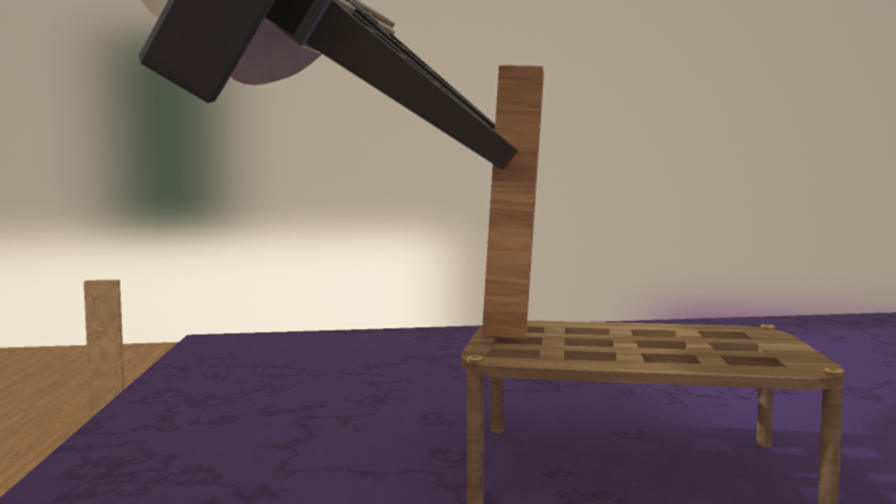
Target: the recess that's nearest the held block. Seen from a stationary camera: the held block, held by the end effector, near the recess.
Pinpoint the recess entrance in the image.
[518, 340]
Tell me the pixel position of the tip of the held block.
[504, 335]
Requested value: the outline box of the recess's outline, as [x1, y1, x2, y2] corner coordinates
[493, 336, 542, 344]
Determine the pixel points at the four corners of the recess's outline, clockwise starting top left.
[496, 336], [542, 337], [541, 344], [493, 343]
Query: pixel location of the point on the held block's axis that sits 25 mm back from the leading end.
[509, 261]
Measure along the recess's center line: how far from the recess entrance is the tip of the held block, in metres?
0.0017 m
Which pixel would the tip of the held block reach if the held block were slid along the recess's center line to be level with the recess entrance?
[504, 340]
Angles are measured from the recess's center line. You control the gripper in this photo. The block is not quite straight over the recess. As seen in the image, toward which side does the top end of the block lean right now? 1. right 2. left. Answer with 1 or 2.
1
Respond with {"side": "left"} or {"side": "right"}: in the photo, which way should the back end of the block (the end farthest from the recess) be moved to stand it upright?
{"side": "left"}
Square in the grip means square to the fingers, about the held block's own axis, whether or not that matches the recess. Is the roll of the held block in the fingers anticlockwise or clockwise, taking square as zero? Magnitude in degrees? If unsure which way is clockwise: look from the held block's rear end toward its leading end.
7.5 degrees anticlockwise
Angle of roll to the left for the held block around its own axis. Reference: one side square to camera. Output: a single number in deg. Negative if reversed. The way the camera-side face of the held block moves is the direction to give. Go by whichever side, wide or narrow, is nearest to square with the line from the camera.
+4.8
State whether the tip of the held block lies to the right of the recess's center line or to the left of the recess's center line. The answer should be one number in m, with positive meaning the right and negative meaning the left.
-0.0047
